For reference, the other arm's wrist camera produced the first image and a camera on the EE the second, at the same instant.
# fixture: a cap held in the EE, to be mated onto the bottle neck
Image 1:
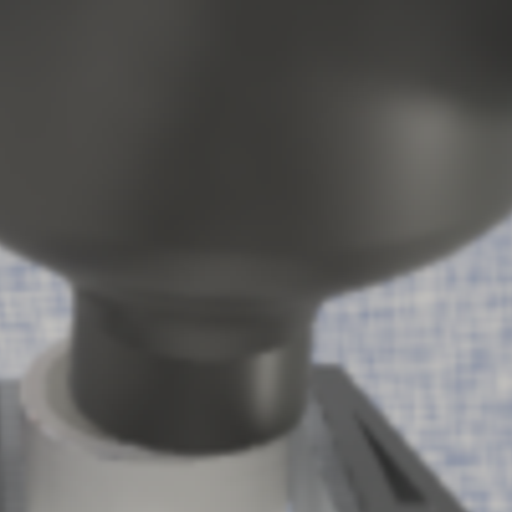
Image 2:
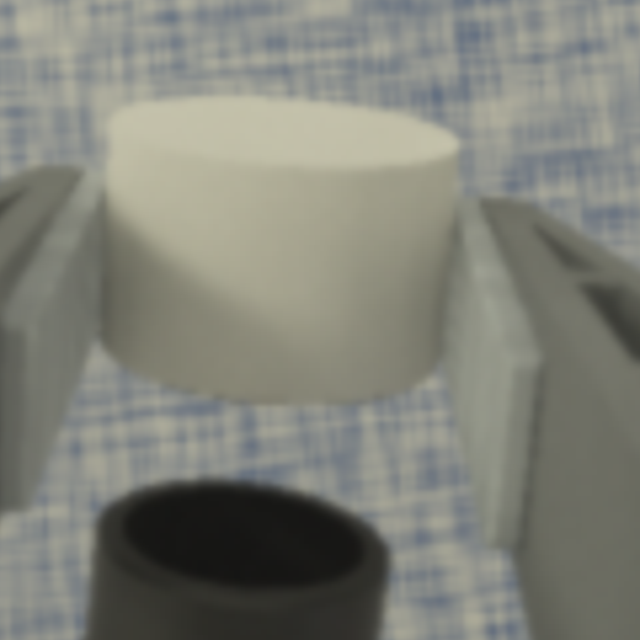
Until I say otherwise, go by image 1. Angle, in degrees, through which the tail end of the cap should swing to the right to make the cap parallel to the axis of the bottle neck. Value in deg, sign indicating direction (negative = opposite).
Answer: -2.4

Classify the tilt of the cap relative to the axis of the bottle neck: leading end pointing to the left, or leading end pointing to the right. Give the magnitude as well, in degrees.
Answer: left, 2.4 deg

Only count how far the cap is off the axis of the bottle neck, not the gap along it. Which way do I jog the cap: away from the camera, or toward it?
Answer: toward

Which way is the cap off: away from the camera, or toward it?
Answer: away

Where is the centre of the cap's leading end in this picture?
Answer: [155, 384]

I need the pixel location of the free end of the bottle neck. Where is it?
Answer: [187, 390]

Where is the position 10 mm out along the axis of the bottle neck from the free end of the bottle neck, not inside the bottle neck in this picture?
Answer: [180, 486]

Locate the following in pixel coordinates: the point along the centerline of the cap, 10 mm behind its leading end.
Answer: [154, 470]

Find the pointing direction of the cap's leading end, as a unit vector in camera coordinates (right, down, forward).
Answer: [0.02, -0.97, -0.23]

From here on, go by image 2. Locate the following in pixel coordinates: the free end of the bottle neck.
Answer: [243, 534]

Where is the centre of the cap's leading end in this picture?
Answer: [268, 347]

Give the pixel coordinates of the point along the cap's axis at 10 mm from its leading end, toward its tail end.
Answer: [277, 230]

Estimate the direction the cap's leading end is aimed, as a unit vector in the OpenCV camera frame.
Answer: [-0.06, 0.97, 0.24]

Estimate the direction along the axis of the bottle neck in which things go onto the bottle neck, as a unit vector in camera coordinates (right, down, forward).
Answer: [-0.10, 0.97, 0.22]

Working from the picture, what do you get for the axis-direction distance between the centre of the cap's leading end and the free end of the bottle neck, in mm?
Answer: 9.4 mm

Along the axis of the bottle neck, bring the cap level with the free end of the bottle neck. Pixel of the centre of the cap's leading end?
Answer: [256, 454]

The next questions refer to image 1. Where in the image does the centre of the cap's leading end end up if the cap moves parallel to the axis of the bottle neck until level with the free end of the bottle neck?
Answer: [161, 301]

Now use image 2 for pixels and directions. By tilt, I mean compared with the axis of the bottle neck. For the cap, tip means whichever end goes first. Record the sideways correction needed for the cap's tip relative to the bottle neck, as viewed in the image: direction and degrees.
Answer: Left, 2.3°

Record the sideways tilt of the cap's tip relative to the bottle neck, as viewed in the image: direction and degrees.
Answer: Right, 2.3°
